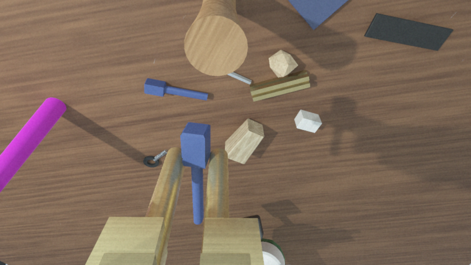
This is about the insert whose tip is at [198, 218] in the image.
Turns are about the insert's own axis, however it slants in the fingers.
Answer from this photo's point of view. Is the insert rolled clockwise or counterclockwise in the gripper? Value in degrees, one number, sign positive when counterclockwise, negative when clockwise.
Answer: -10

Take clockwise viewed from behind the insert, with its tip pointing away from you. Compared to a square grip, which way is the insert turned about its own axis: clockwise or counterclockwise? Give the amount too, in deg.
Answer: 10 deg clockwise
